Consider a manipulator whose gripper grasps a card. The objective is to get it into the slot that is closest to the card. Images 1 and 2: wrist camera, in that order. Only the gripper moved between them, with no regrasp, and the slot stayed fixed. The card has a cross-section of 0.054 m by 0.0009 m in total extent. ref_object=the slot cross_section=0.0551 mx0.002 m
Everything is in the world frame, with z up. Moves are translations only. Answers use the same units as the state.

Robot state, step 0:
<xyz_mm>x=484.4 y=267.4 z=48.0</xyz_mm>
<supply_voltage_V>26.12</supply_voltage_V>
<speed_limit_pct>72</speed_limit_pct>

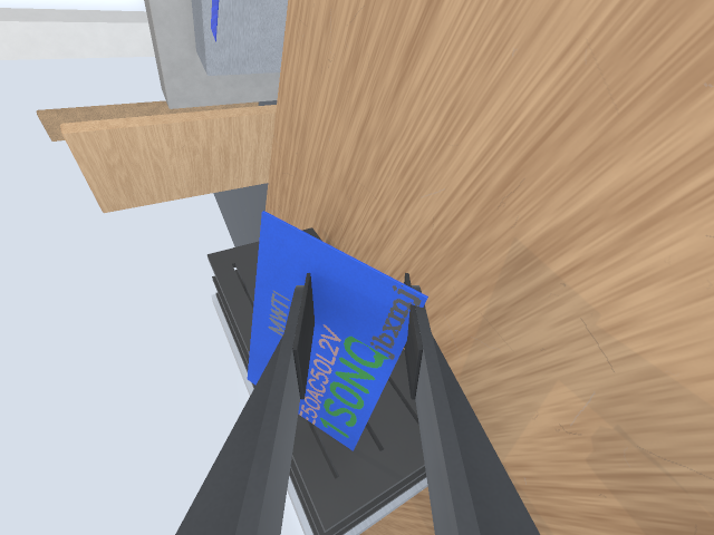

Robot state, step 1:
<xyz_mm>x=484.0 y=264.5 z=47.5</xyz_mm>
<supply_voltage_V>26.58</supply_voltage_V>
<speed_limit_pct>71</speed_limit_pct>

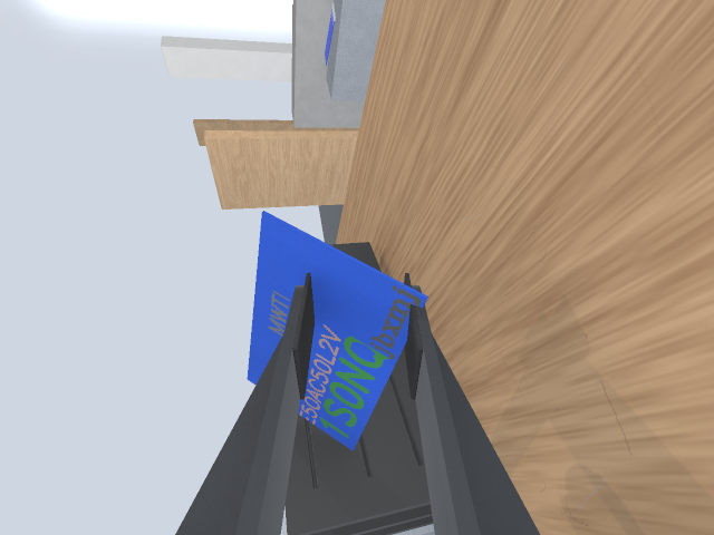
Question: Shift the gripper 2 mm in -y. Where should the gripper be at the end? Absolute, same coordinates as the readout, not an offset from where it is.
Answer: x=484.0 y=262.5 z=47.5
